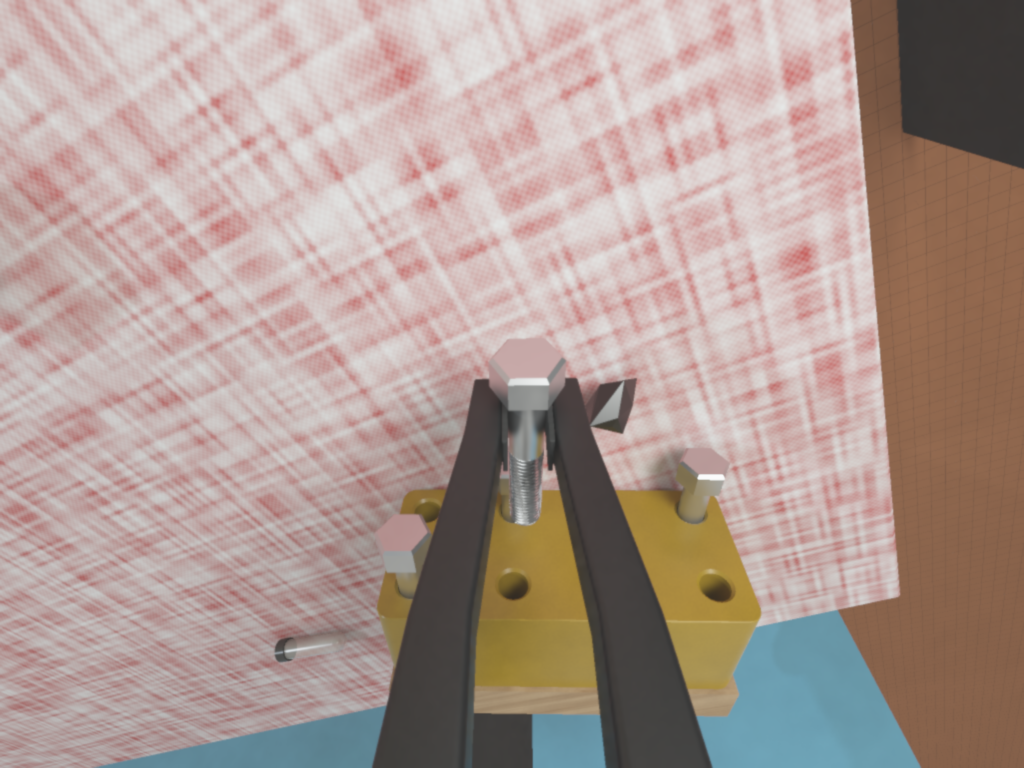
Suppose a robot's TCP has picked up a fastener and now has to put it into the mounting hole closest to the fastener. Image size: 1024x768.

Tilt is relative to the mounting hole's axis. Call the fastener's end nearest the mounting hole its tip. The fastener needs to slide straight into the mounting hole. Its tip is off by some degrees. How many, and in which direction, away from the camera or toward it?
10 degrees, away from the camera.
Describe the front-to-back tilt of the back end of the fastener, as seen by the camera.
Leaning toward the camera
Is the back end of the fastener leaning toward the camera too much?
Yes
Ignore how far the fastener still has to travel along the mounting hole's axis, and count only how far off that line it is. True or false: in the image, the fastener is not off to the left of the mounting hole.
True
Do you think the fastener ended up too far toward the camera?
No
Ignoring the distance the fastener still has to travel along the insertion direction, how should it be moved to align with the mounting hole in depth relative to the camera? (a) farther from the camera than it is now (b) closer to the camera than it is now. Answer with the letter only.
b
